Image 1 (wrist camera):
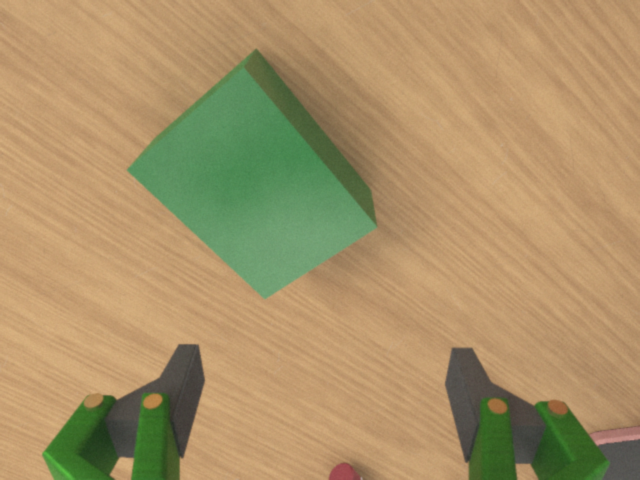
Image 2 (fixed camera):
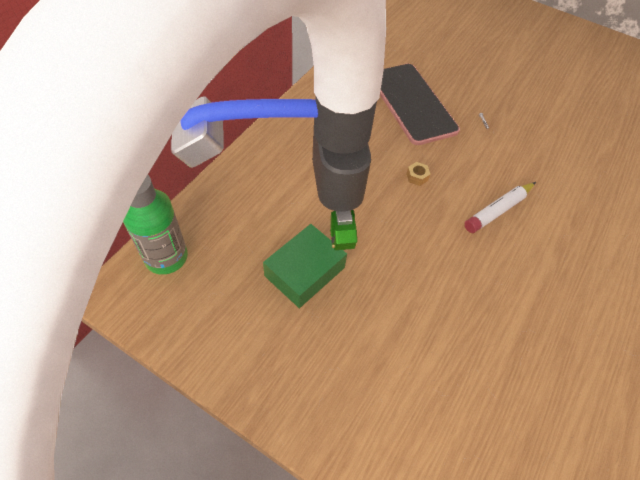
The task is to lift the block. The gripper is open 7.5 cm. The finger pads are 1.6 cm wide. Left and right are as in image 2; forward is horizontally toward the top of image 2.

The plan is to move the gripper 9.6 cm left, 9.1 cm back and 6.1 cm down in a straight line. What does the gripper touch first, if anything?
Nothing
